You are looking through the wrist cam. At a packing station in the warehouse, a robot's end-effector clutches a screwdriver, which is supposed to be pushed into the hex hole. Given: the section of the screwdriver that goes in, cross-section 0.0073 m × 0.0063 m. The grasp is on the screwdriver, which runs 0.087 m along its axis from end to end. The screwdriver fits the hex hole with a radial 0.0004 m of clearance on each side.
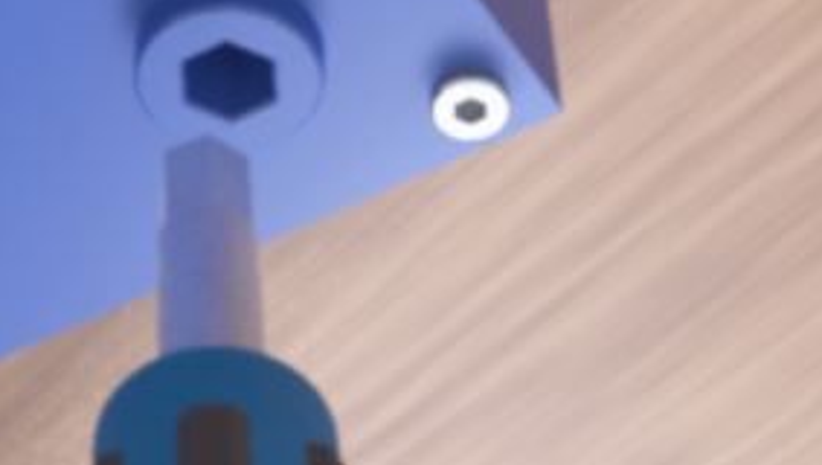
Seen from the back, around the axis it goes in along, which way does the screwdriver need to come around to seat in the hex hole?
Counterclockwise
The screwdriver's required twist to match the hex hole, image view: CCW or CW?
CCW
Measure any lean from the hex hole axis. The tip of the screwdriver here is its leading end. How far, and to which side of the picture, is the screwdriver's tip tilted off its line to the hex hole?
3° to the left
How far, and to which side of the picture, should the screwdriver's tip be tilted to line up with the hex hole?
3° to the right
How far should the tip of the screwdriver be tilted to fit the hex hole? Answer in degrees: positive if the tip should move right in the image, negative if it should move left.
+3°
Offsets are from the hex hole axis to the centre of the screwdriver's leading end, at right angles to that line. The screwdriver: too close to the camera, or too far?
Too far
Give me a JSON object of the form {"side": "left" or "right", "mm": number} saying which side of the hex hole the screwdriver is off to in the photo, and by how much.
{"side": "left", "mm": 1.6}
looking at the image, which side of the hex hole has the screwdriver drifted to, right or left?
left
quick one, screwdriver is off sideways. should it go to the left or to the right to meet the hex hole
to the right
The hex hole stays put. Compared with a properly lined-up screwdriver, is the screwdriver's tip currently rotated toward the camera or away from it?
The tip is rotated 12° away from the camera.
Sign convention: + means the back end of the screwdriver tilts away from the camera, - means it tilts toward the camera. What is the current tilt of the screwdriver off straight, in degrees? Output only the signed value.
-12
